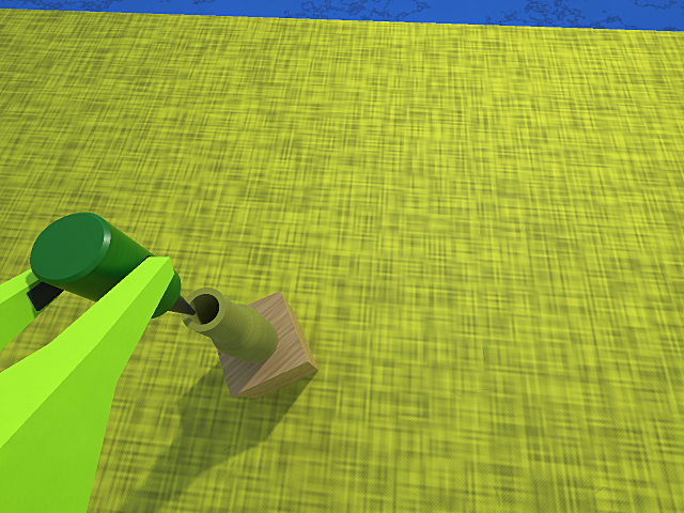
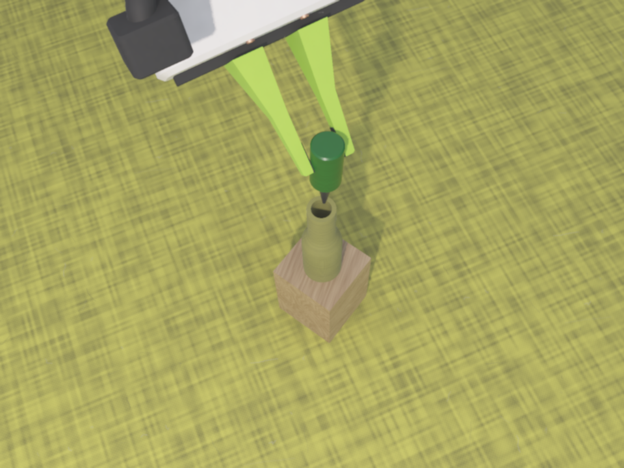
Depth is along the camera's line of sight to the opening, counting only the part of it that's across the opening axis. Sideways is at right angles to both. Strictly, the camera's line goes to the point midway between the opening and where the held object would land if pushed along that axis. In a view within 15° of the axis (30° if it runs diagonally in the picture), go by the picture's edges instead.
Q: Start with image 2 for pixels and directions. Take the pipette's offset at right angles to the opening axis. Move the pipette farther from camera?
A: No
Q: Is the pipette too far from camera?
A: Yes
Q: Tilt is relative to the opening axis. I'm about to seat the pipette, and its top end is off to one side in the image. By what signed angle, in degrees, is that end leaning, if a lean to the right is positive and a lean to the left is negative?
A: 2°
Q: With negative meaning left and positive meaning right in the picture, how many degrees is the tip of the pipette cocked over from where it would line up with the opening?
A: -2°
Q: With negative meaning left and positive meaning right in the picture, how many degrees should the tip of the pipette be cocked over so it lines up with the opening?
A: 2°
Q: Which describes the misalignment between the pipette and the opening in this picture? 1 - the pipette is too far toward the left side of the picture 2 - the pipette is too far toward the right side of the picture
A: 2
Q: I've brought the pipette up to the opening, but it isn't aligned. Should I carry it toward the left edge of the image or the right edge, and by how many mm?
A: The left edge, 2 mm
